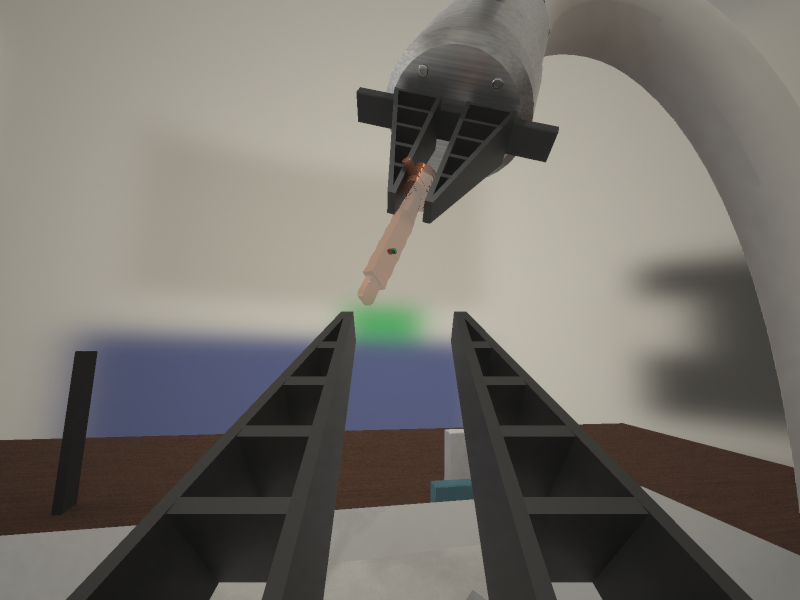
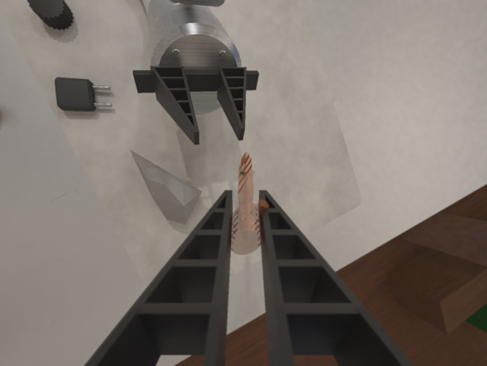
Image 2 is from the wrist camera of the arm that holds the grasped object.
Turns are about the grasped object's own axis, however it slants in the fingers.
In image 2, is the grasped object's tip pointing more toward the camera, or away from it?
away
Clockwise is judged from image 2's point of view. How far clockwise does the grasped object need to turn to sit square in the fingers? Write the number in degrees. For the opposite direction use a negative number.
-30
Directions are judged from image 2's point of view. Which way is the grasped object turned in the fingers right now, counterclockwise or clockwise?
clockwise
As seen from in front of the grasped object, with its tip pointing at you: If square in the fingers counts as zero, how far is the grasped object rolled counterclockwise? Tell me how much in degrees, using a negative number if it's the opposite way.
30
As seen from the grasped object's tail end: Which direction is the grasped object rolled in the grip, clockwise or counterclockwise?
clockwise
